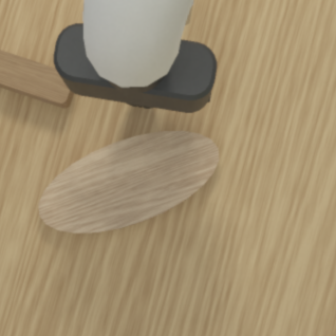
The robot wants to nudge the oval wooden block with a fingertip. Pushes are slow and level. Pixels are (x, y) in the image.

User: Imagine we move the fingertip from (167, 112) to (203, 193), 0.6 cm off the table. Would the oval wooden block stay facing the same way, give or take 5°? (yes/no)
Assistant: no
